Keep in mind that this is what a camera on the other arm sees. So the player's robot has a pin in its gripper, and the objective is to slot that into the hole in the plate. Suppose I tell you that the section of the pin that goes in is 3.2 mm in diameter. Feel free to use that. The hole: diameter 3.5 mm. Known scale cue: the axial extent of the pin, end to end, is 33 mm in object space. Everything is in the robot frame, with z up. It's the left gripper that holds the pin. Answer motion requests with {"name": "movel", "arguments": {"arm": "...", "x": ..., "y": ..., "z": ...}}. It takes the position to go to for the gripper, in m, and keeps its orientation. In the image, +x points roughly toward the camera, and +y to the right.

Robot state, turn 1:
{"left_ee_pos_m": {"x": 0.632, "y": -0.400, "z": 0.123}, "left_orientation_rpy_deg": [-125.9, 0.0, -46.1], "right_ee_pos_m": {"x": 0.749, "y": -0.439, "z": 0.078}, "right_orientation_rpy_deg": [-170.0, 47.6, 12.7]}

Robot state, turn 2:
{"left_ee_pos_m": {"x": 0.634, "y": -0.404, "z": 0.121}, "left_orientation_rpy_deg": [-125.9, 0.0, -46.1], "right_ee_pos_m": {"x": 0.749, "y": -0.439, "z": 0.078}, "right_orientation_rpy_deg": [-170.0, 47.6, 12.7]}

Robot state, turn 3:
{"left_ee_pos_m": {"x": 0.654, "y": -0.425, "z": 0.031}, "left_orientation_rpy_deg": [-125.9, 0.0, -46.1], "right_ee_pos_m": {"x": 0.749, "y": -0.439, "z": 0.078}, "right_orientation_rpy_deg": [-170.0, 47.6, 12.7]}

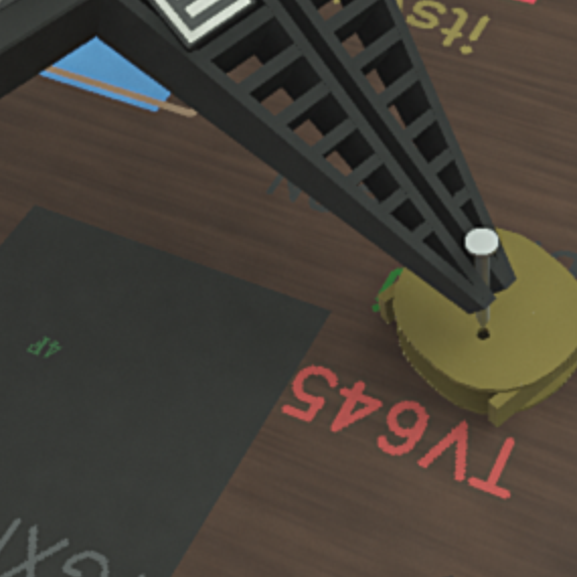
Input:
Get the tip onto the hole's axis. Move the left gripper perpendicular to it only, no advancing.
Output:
{"name": "movel", "arguments": {"arm": "left", "x": 0.654, "y": -0.425, "z": 0.031}}
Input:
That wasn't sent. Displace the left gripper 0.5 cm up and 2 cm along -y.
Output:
{"name": "movel", "arguments": {"arm": "left", "x": 0.654, "y": -0.445, "z": 0.036}}
